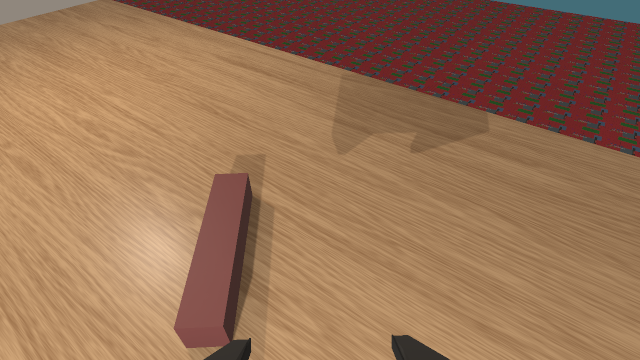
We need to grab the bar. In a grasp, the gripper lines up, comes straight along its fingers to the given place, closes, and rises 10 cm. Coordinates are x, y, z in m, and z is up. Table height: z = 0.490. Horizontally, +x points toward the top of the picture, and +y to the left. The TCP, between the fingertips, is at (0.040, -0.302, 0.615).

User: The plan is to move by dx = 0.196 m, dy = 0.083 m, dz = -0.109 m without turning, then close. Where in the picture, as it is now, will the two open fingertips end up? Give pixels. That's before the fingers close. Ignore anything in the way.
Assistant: (213, 190) and (265, 189)

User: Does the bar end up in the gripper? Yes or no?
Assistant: Yes

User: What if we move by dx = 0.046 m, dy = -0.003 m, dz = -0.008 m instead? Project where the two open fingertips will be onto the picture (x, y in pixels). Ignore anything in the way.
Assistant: (273, 256) and (381, 253)

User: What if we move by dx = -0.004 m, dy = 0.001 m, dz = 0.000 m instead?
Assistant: (245, 356) and (389, 352)

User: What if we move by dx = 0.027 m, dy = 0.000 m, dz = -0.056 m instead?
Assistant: (273, 337) and (370, 334)

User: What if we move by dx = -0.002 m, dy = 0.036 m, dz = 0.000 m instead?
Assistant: (154, 352) and (296, 348)

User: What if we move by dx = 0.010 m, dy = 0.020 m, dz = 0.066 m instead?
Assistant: (148, 207) and (344, 202)
